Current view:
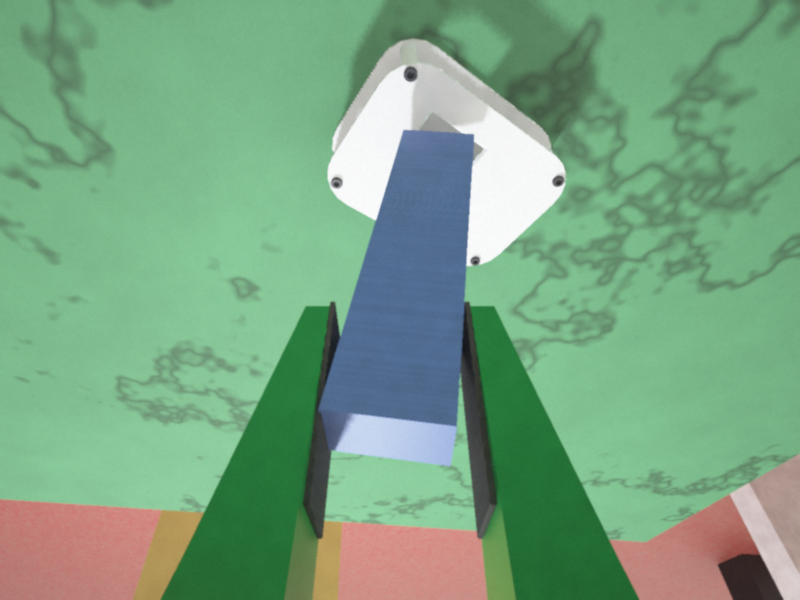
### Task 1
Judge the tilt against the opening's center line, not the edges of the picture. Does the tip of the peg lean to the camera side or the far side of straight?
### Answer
It leans to the far side, by 3°.
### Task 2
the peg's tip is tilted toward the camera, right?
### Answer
no
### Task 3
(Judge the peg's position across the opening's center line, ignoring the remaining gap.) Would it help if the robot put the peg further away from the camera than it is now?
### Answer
Yes
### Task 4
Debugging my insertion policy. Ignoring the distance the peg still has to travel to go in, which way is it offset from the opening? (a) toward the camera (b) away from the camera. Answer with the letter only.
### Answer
a
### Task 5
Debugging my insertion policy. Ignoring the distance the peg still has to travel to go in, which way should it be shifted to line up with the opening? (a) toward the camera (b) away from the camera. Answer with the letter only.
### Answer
b
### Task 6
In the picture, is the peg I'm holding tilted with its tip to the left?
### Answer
No
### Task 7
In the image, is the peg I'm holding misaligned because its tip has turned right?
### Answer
Yes
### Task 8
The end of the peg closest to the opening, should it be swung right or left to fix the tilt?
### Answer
It should be swung left.
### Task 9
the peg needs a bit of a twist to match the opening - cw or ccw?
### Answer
cw
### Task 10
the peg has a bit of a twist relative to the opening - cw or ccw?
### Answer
ccw
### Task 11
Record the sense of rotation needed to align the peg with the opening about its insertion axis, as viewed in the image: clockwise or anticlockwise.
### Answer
clockwise
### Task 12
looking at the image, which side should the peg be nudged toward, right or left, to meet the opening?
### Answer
right
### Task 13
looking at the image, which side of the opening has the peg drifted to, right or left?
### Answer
left
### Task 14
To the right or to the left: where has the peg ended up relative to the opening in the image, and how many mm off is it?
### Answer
To the left, 2.9 mm
